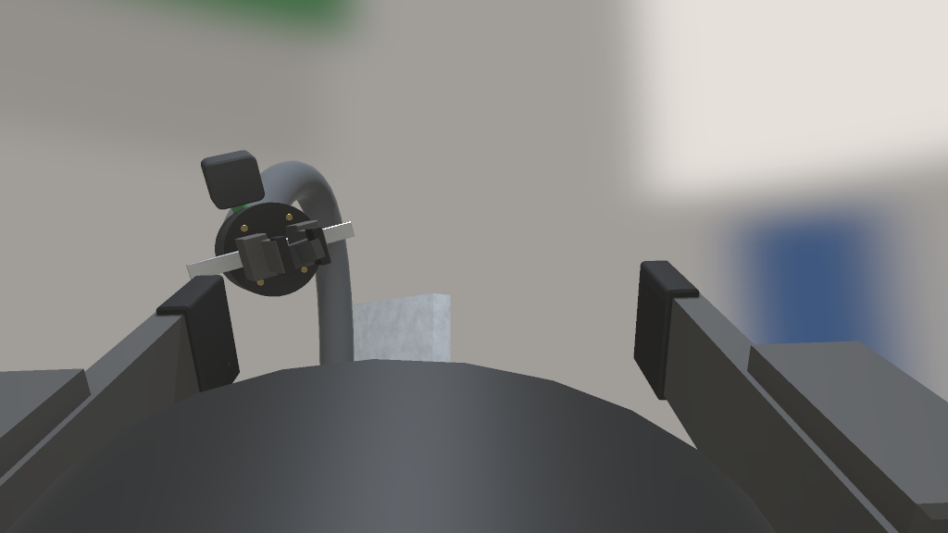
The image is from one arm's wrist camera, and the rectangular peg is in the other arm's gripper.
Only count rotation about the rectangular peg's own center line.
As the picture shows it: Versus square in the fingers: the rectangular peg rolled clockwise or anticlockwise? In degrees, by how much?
Anticlockwise, 4°

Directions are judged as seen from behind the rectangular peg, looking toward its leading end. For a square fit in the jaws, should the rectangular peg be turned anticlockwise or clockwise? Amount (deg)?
Anticlockwise, 4°

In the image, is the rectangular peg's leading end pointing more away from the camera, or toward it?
Toward
